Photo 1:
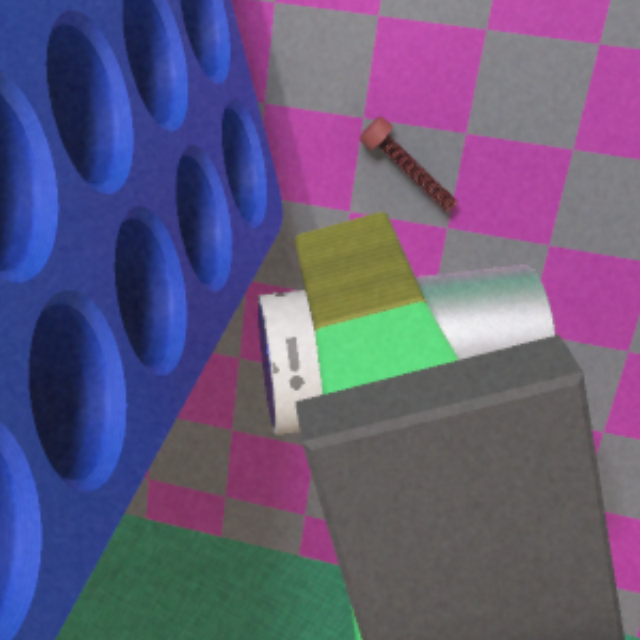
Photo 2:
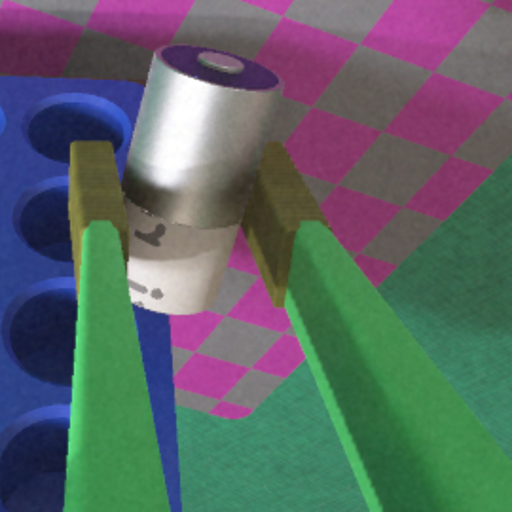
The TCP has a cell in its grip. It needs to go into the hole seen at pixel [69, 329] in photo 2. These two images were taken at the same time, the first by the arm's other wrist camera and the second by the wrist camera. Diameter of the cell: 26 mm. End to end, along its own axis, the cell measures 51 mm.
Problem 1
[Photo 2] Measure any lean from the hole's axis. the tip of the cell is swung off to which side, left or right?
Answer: left
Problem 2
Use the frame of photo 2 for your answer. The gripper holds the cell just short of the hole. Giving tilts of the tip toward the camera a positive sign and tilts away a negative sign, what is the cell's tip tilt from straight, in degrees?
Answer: +20°
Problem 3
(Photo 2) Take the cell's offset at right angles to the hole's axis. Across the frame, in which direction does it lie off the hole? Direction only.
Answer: right
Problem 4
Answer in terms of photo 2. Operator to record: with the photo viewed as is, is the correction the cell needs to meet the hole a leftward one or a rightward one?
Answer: Leftward
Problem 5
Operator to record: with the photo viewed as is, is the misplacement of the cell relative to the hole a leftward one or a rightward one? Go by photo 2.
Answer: Rightward
